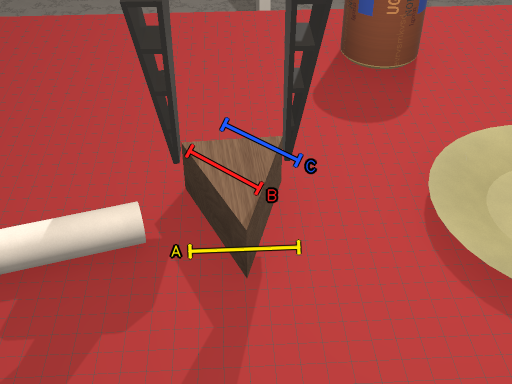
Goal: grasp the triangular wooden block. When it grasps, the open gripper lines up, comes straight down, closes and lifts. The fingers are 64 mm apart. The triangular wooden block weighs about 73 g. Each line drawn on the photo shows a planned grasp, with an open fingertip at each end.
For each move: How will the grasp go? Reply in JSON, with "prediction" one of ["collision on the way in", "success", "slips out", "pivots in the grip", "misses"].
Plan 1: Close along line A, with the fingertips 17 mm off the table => {"prediction": "success"}
